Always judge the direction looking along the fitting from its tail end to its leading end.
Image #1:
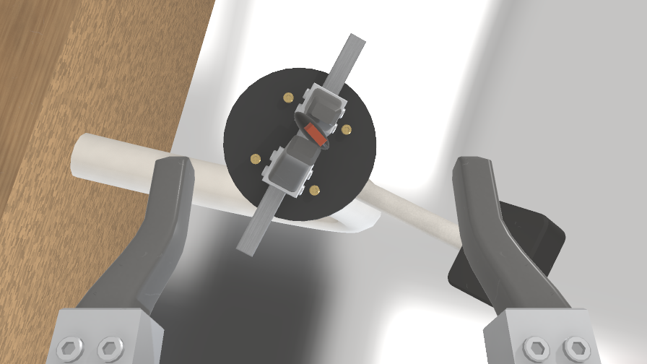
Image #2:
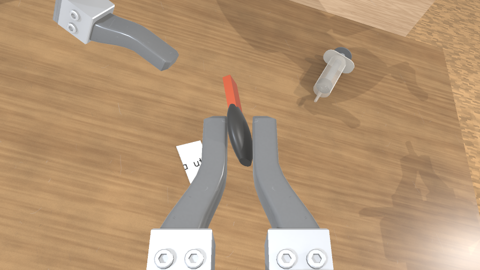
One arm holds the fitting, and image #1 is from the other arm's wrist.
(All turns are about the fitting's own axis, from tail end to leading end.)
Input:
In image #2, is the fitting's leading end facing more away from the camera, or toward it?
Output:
away
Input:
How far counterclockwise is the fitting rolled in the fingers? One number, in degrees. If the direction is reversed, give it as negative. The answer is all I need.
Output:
19
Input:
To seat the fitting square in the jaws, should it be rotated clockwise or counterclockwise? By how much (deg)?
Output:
clockwise, 19°
